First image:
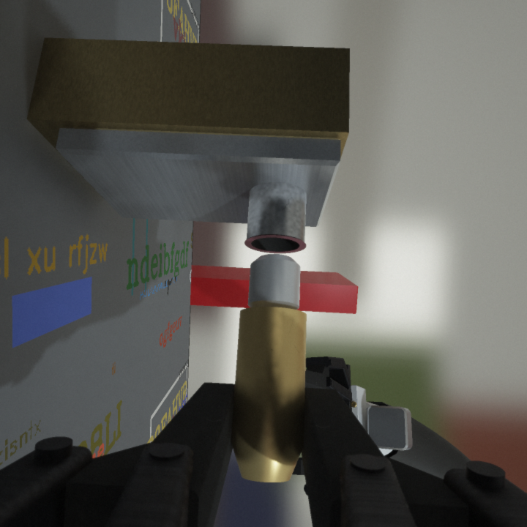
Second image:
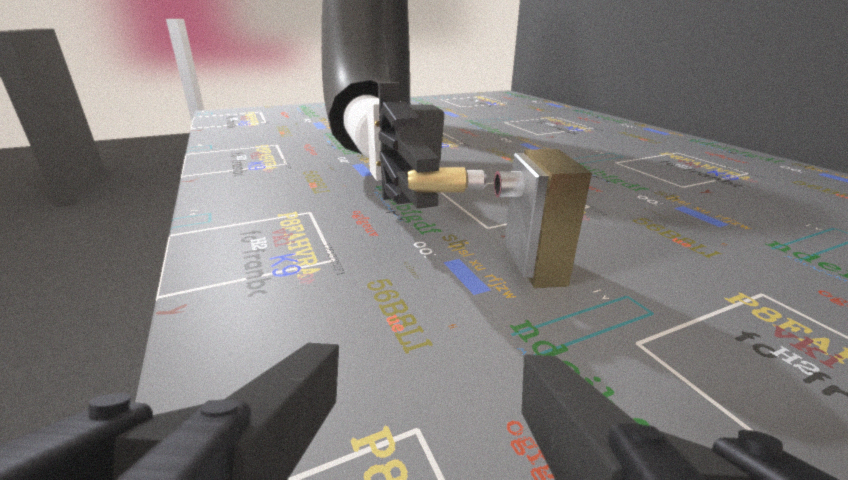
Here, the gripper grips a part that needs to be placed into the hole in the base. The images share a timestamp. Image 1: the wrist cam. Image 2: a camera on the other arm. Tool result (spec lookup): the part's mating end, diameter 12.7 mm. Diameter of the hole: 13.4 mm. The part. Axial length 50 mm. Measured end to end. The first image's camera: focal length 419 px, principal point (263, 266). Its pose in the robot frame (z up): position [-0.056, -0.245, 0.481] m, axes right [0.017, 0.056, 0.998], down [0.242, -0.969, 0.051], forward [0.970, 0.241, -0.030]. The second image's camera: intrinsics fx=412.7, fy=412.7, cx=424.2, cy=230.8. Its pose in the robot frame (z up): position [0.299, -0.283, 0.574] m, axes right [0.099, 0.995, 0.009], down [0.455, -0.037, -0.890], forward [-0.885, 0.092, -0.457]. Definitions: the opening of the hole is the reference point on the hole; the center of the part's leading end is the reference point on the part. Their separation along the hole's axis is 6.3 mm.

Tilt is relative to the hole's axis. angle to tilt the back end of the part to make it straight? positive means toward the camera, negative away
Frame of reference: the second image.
+3°
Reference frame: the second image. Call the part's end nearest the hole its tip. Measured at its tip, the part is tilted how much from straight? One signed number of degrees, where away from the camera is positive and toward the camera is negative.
-3°
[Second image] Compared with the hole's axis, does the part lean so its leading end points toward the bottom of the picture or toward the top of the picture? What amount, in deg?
1 deg down
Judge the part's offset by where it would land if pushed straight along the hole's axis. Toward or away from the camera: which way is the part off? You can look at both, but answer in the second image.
Away from the camera
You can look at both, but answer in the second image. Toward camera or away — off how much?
7.2 mm away from the camera.
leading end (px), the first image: (275, 259)
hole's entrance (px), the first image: (275, 244)
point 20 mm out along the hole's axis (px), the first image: (271, 317)
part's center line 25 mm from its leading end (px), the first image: (271, 359)
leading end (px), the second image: (485, 179)
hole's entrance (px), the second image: (497, 184)
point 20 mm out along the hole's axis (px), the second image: (466, 185)
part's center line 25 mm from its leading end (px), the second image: (447, 179)
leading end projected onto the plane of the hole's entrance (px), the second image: (494, 179)
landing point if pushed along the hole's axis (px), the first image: (276, 236)
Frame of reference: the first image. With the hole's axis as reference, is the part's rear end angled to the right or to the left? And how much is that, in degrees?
0 deg
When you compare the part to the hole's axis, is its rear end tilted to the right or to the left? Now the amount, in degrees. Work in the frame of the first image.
0 deg
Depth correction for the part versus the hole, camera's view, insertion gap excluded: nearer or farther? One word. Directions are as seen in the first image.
farther
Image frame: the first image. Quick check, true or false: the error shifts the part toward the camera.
True
